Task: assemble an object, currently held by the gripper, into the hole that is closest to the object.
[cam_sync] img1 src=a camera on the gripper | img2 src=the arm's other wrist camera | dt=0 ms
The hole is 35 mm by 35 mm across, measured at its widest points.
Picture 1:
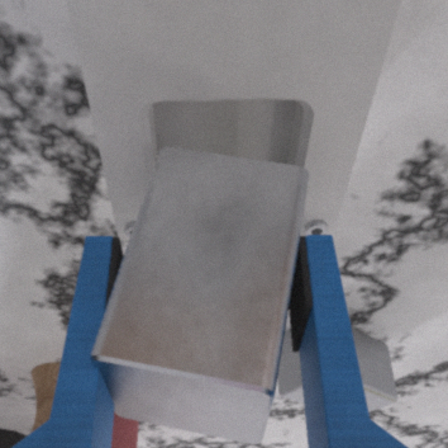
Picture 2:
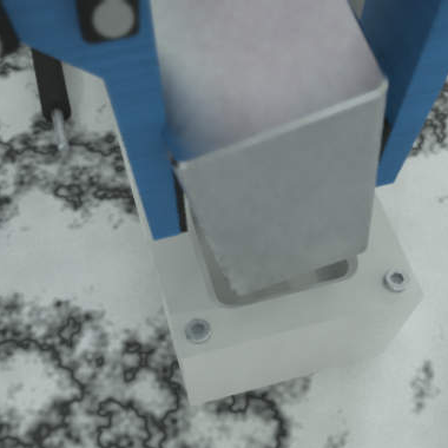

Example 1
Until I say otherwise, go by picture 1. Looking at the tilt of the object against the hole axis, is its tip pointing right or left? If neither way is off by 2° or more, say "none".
Right
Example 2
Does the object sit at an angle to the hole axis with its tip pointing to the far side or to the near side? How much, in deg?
Near side, 2°
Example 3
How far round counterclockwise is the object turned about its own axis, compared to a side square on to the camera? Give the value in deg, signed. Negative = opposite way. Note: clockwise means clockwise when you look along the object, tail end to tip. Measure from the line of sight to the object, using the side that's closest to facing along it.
7
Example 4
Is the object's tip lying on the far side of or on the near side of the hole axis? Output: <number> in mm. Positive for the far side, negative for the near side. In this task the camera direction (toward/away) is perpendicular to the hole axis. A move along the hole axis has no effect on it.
3.2
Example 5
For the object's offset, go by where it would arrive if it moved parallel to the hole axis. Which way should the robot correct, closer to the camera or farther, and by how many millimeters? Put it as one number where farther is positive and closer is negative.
-3.2 mm
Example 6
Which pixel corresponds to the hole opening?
(224, 165)
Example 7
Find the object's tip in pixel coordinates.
(231, 204)
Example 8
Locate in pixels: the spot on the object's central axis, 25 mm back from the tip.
(210, 292)
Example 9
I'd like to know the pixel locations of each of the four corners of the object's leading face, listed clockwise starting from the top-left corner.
(162, 145), (308, 167), (290, 252), (171, 233)
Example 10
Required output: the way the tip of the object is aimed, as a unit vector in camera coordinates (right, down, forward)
[0.21, -0.85, 0.48]
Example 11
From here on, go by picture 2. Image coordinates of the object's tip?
(279, 215)
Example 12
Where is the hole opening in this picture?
(266, 229)
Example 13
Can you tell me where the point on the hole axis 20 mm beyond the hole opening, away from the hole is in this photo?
(273, 177)
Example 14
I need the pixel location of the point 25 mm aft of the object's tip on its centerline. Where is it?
(267, 152)
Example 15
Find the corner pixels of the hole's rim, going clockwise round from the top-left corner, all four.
(184, 191), (308, 162), (354, 270), (219, 304)
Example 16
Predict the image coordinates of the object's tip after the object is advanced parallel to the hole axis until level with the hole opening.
(275, 238)
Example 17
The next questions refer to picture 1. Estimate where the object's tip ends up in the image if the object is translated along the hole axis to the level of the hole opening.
(230, 175)
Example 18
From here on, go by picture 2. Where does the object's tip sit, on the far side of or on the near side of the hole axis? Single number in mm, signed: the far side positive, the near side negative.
-2.3
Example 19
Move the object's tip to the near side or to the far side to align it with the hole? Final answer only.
Far side
